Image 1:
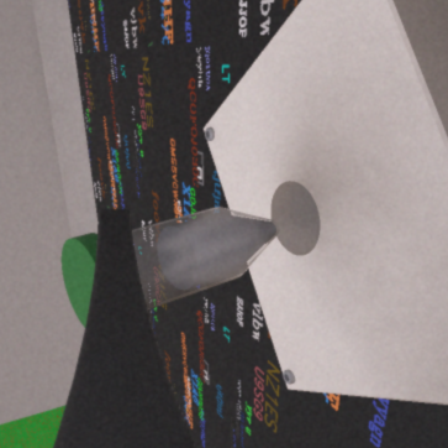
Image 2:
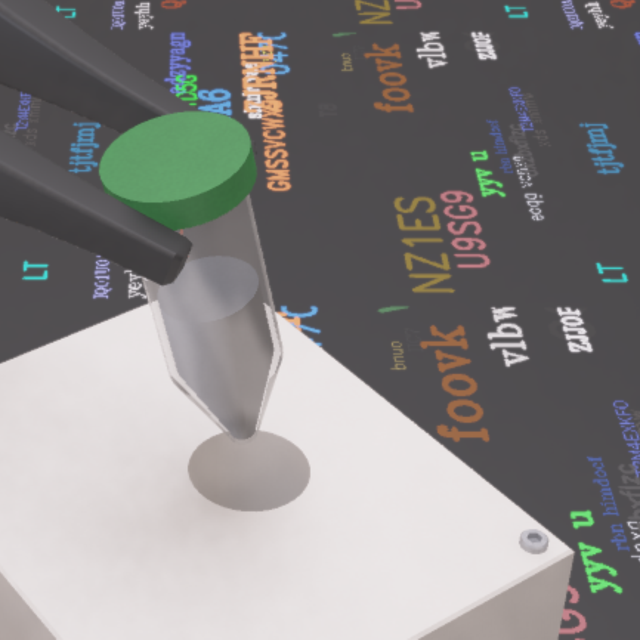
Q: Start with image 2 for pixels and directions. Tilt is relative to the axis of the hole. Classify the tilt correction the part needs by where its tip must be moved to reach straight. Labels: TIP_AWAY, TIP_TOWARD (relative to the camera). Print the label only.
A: TIP_TOWARD

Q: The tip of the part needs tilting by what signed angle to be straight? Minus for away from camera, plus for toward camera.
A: +4°

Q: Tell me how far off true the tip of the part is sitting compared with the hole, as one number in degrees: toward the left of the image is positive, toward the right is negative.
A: -12°

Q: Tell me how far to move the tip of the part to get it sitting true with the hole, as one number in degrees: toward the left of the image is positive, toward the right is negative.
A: 12°

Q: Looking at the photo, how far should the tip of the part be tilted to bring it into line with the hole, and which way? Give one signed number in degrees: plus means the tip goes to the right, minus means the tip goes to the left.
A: -12°

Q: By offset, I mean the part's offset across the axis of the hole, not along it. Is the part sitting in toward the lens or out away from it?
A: out

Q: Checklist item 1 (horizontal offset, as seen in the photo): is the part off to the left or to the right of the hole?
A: Left

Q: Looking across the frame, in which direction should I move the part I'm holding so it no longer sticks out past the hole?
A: To the right.

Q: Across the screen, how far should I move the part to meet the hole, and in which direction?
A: 1.3 mm to the right
